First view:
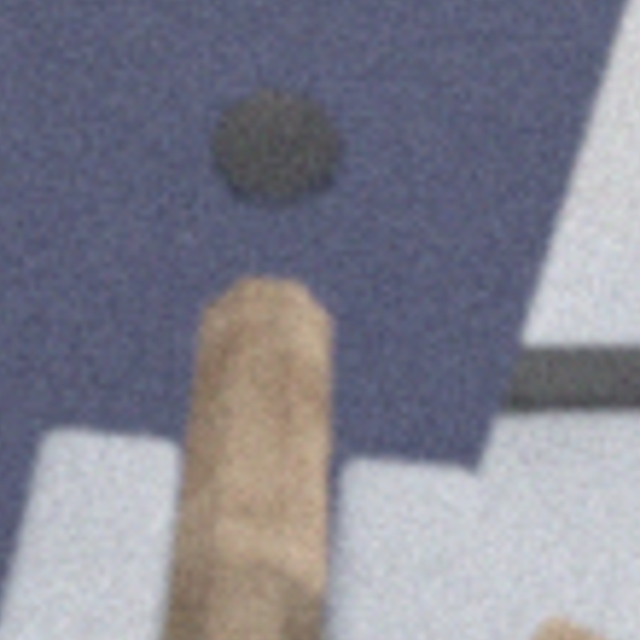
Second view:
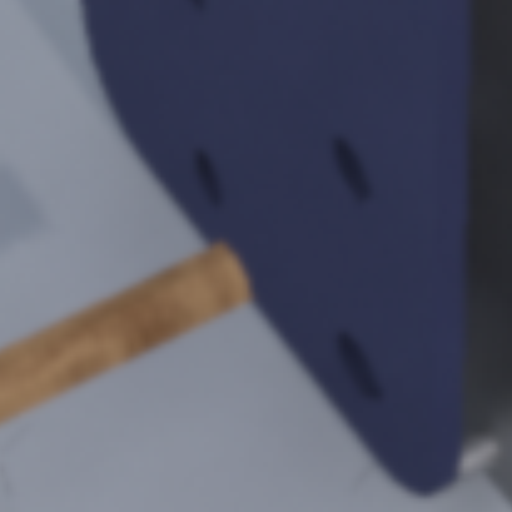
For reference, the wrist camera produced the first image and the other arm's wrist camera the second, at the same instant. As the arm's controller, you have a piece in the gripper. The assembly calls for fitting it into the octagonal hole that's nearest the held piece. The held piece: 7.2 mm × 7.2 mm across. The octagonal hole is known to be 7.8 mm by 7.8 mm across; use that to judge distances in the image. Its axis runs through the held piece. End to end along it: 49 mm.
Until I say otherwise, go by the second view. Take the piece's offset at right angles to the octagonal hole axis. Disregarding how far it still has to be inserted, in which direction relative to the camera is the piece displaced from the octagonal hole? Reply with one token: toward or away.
away

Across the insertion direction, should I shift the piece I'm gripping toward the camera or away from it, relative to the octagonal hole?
I should shift it toward the camera.

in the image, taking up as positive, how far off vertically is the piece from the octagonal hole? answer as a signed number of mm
-4.4 mm
